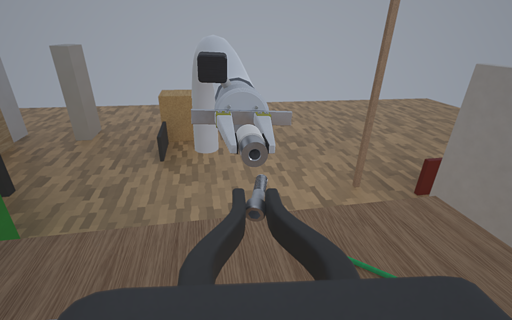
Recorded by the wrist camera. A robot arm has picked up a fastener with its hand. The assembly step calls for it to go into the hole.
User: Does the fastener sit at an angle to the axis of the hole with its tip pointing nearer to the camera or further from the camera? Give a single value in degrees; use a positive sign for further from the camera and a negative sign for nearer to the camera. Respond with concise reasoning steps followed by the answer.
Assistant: Tip at (261, 178)
30 mm back along its center line: (255, 209)
If it were straight, that would be at (270, 202)
The difference has a component of 3.5 px further from the camera
At about 1.47 px/mm, that's 3.5 / 1.47 = 2.4 mm
Its rear end leans asin(2.4 / 30) = 5° that way, so its tip points nearer to the camera
=> -5
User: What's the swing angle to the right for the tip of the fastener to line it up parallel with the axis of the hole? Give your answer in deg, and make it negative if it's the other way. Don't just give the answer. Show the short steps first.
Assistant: Tip at (261, 178)
30 mm back along its center line: (255, 209)
If it were straight, that would be at (270, 202)
The difference has a component of 16.3 px to the left
At about 1.74 px/mm, that's 16.3 / 1.74 = 9.4 mm
Its rear end leans asin(9.4 / 30) = 18° that way, so its tip points to the right
=> -18
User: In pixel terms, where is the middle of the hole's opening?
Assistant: (254, 154)
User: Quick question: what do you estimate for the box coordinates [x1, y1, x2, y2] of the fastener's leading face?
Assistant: [256, 174, 267, 183]
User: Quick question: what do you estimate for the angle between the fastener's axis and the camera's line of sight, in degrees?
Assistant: 37 degrees
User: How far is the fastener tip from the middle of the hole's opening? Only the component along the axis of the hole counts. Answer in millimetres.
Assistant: 39.7 mm
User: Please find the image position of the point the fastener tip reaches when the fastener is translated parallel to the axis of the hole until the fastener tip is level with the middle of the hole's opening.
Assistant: (254, 156)
